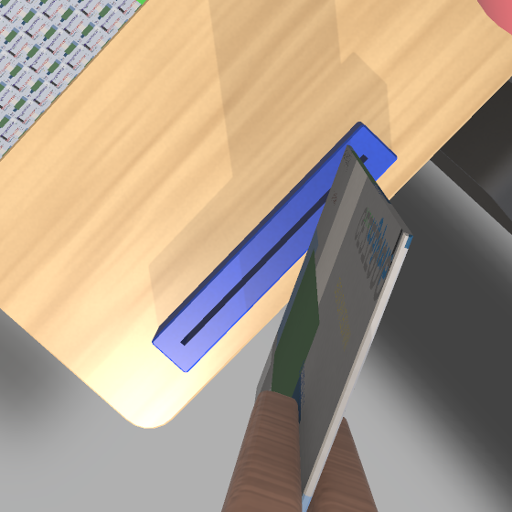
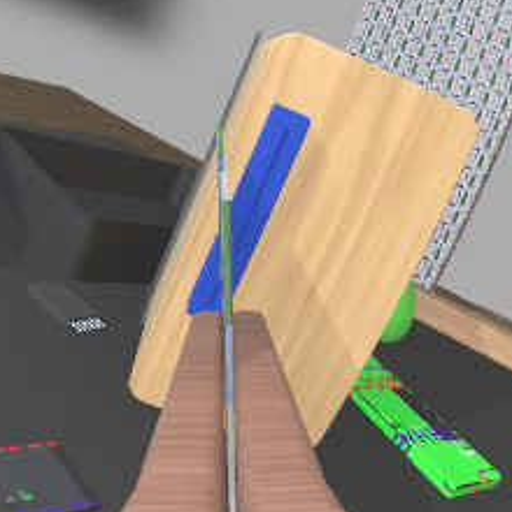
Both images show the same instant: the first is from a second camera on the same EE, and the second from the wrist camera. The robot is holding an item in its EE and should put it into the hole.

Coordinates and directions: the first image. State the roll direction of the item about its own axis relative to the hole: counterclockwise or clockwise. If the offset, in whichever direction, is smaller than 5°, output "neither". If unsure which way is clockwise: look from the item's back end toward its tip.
counterclockwise

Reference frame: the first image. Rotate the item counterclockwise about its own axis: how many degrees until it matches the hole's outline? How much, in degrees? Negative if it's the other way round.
-24
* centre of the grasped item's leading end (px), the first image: (303, 268)

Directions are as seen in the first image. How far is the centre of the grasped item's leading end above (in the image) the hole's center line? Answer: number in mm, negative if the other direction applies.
-3
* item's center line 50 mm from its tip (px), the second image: (224, 292)
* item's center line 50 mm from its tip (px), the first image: (303, 359)
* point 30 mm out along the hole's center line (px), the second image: (252, 259)
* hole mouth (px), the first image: (272, 251)

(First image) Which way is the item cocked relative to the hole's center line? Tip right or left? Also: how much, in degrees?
right, 1°

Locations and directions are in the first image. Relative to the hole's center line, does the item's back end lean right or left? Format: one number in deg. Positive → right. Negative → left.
-1
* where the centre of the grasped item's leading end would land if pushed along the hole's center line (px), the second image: (220, 218)
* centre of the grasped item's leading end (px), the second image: (220, 218)

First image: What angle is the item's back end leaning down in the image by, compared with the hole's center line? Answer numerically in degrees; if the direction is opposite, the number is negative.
-1

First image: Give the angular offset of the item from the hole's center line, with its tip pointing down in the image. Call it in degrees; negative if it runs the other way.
1
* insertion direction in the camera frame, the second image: [0.00, -0.13, 0.99]

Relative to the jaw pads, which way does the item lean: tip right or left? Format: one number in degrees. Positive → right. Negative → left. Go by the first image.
1

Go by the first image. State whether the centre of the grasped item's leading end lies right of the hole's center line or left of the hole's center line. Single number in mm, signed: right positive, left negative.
6
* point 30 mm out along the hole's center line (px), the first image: (268, 295)
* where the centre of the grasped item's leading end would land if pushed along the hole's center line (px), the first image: (303, 268)
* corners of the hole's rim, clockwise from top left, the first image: (359, 157), (364, 162), (187, 342), (183, 338)
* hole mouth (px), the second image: (247, 221)

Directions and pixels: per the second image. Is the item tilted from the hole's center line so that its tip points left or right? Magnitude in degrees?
left, 1°
